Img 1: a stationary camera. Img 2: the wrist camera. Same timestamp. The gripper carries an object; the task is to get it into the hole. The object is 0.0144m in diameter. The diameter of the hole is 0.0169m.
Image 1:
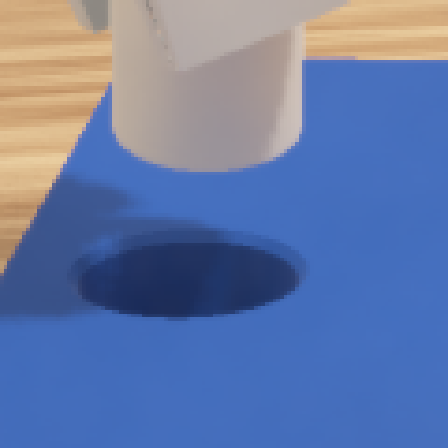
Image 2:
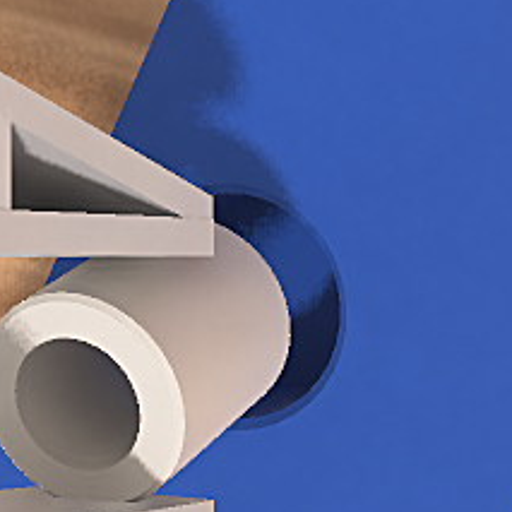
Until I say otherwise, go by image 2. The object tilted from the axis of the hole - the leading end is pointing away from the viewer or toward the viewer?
toward

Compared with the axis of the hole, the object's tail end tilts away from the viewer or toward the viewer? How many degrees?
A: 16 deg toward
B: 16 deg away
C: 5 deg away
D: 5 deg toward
C

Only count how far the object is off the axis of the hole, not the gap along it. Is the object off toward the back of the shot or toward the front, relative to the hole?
Toward the front
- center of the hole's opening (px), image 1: [187, 272]
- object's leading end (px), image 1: [207, 123]
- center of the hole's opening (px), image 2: [228, 307]
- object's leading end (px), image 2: [193, 316]
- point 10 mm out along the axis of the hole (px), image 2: [170, 328]
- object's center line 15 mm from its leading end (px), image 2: [89, 395]
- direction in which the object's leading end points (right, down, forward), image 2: [0.48, -0.31, 0.82]
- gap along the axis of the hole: 11.3 mm
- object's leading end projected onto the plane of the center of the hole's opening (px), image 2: [258, 293]
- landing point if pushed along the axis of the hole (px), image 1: [212, 262]
